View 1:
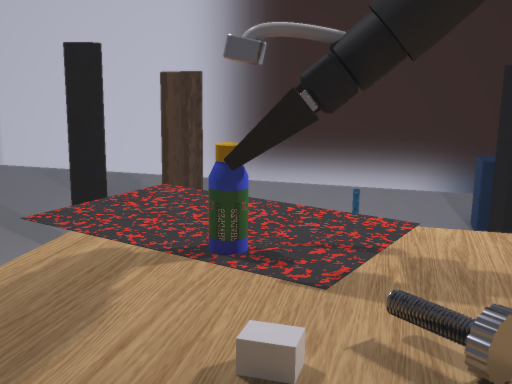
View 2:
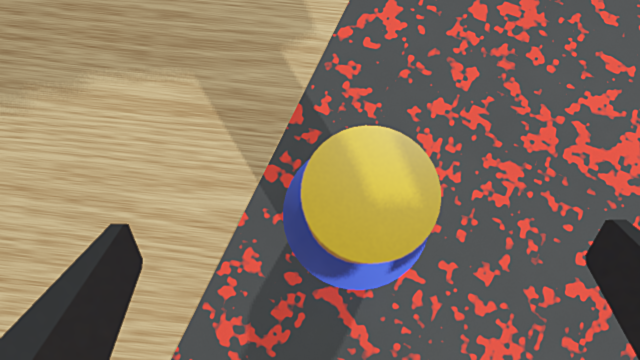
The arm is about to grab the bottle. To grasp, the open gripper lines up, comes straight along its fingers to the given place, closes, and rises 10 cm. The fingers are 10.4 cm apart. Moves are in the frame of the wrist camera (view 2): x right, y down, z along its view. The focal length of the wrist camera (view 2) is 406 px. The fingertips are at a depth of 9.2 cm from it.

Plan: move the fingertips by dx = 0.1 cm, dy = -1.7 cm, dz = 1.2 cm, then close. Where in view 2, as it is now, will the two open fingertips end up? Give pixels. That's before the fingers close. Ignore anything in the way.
[159, 167] and [567, 163]

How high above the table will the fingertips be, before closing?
9.2 cm

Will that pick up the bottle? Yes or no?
Yes
